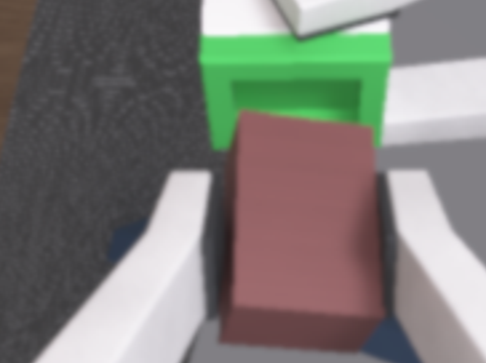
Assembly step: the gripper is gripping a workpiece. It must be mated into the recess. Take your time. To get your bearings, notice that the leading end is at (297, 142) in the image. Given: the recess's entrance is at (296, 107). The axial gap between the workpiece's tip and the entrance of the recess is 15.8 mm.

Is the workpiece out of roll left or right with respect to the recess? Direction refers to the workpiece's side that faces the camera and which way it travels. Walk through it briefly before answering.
Across its leading end, its midline runs from (232, 134) to (360, 150)
Matched to the recess, that would run from (231, 143) to (363, 142)
So it's rolled about 13° right
So: right
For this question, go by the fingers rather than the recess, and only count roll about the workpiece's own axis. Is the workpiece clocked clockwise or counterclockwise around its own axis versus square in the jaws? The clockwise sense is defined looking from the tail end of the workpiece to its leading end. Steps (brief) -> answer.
Across its leading end, its midline runs from (232, 134) to (360, 150)
Square in the fingers, that would run from (231, 143) to (363, 142)
So it's rolled about 13° clockwise
So: clockwise
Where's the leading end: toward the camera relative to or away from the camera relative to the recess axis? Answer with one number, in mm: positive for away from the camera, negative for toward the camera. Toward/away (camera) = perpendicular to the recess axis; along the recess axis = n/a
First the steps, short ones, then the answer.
Leading end at (297, 142), recess at (296, 107)
Gap along the axis ≈ 15.8 mm
Pushed straight in, it lands at (296, 90)
Its miss has a component of 16.9 px toward the camera
Scale that way ≈ 2.6 px/mm
Offset = 16.9 / 2.6 = 6.5 mm
So: -6.5
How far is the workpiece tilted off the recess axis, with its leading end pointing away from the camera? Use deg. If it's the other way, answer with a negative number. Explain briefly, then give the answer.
Leading end at (297, 142)
30 mm back along its center line: (298, 256)
If it were straight, that would be at (299, 253)
The difference has a component of 2.8 px away from the camera
At about 2.3 px/mm, that's 2.8 / 2.3 = 1.2 mm
Its tail end leans asin(1.2 / 30) = 2° that way, so its leading end points toward the camera
So: -2
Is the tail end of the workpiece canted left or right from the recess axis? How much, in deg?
left, 1°
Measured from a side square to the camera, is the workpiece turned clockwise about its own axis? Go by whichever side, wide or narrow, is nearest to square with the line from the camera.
yes
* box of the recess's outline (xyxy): [230, 78, 362, 134]
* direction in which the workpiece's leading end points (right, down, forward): [-0.02, -0.86, 0.51]
